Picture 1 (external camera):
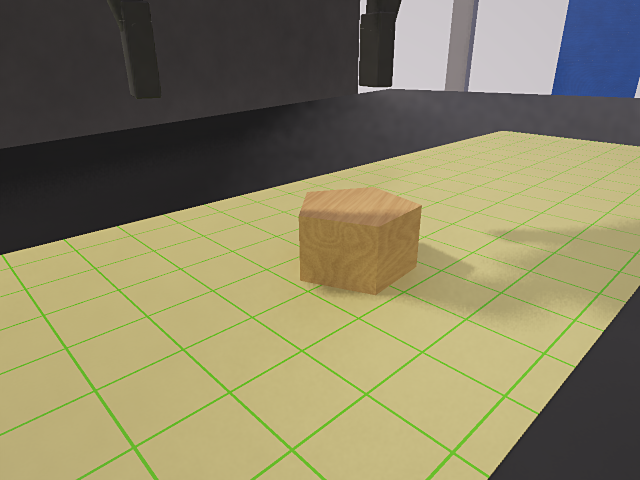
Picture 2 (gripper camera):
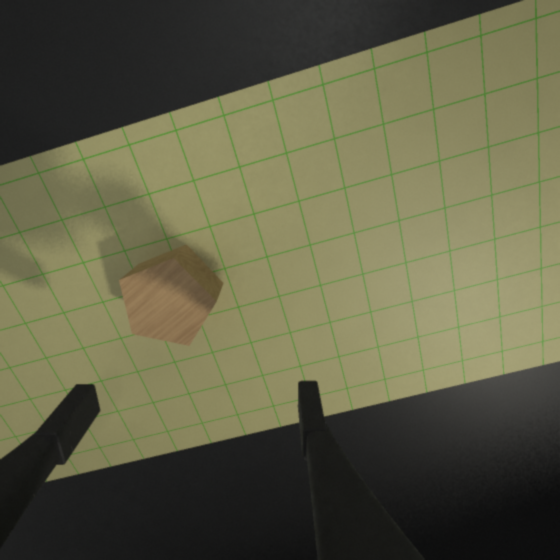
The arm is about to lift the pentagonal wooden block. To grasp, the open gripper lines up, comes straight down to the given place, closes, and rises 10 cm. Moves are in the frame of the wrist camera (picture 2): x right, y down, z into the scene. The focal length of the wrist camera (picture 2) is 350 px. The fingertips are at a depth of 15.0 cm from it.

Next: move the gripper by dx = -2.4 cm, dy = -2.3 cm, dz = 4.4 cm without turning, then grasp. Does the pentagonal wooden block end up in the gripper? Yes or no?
Yes
